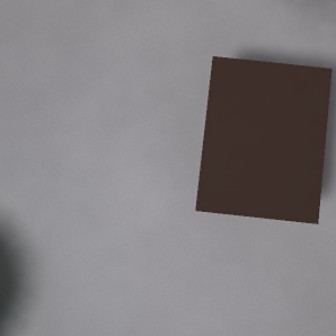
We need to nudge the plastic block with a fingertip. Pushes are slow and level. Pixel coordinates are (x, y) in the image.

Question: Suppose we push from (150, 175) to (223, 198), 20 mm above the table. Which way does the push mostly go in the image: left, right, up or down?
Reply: right

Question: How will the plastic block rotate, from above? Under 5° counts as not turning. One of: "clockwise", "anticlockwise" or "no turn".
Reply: anticlockwise
